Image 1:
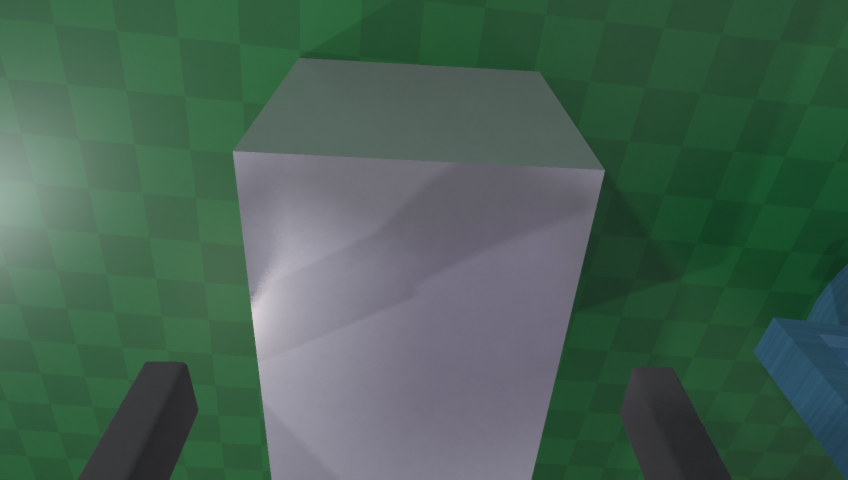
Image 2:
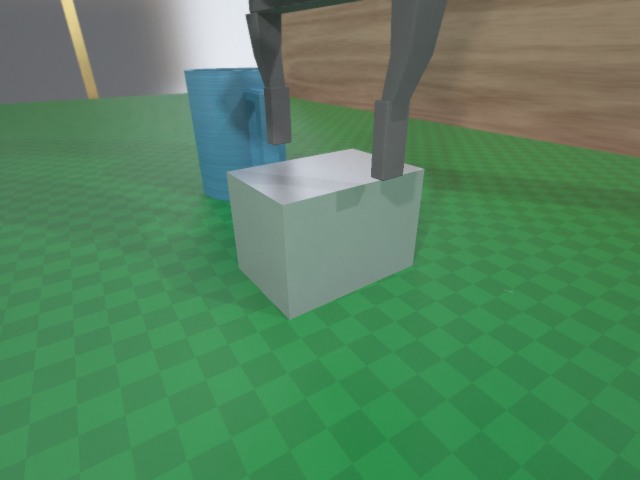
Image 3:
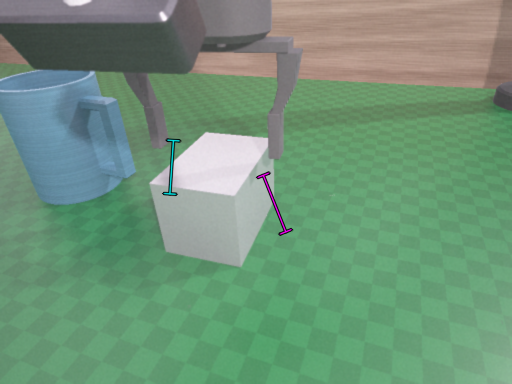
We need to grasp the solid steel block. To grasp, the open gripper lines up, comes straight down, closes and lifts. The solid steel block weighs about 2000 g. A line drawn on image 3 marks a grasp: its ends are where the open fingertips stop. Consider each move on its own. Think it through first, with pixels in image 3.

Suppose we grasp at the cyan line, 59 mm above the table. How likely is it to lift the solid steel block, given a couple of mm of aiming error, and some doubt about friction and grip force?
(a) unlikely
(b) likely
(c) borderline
Open fingertips: (173, 140) and (169, 193)
Way in: clear.
Between the pads: nothing. They close 3 mm short of it.
Answer: a

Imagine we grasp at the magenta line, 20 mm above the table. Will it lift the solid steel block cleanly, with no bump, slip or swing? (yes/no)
Open fingertips: (263, 175) and (285, 231)
Way in: clear.
The fingers overlap it by 36 mm from their tips.
They meet a corner or a slope.
That's too steep for friction to hold.
Answer: no
